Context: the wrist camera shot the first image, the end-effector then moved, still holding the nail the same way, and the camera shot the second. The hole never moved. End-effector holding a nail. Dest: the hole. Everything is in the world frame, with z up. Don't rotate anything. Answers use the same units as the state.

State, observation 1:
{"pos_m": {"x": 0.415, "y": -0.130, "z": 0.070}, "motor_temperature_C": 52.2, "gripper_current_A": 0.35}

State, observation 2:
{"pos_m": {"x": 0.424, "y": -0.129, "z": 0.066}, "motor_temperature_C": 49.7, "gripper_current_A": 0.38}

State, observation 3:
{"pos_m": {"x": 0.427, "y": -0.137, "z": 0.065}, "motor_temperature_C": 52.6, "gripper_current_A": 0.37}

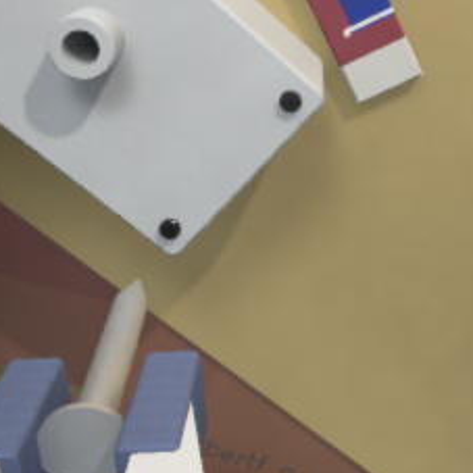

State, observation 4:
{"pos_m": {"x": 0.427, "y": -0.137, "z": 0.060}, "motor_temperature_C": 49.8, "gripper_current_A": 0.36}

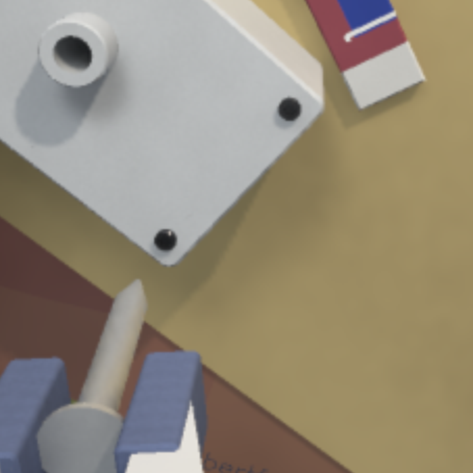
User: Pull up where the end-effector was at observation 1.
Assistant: {"x": 0.415, "y": -0.130, "z": 0.070}

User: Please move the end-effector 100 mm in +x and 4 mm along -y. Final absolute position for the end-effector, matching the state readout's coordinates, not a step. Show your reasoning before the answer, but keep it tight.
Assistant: Now at {"x": 0.427, "y": -0.137, "z": 0.060}
Move by {"x": 0.100, "y": -0.004, "z": 0.000}
x: 0.427 + 0.100 = 0.527
y: -0.137 - 0.004 = -0.141
z: 0.060 + 0.000 = 0.060
=> {"x": 0.527, "y": -0.141, "z": 0.060}
